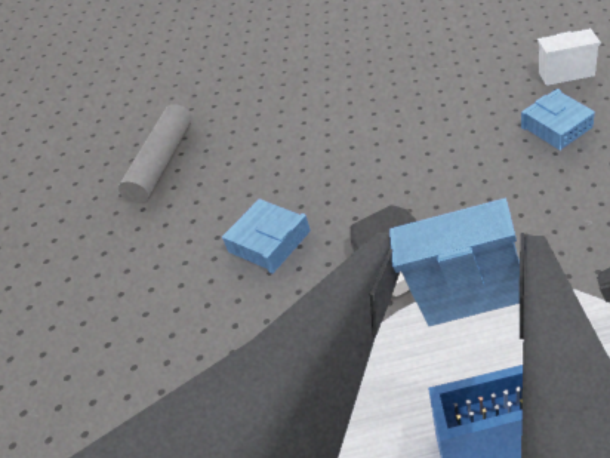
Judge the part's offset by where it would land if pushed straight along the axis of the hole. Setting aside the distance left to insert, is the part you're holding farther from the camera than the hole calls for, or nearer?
Farther

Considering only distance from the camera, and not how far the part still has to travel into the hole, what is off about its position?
It is too far from the camera

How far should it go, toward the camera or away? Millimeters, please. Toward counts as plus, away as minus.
+5.4 mm

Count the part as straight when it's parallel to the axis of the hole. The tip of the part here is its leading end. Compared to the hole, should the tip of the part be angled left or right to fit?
Left.

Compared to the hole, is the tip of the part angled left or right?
Right.

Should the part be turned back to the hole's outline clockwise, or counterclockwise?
counterclockwise

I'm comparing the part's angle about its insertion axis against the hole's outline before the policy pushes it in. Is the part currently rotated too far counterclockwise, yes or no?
No.

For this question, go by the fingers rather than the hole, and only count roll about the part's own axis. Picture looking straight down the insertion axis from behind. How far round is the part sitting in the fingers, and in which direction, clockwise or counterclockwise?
12° counterclockwise

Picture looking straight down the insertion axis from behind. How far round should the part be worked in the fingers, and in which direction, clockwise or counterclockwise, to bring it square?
12° clockwise

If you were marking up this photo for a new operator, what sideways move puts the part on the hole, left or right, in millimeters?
Right, 1.5 mm

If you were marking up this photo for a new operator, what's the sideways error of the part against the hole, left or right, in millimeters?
Left, 1.5 mm

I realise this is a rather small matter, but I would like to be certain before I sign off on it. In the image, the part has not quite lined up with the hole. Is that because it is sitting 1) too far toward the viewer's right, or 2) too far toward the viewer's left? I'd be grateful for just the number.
2

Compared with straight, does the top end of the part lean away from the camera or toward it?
toward

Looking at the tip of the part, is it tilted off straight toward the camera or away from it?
Away

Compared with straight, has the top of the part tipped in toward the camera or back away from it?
It has tipped 2 degrees in toward the camera.
